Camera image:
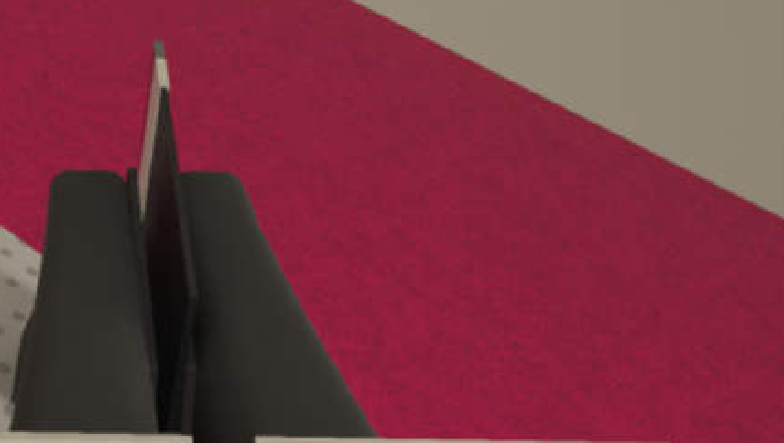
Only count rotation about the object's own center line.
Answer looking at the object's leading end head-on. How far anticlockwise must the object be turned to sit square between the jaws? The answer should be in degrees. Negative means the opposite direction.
-4
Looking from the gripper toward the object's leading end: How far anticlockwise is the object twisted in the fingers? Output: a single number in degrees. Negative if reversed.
-4
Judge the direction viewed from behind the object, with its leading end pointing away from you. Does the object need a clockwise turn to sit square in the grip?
no
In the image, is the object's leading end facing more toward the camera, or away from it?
away
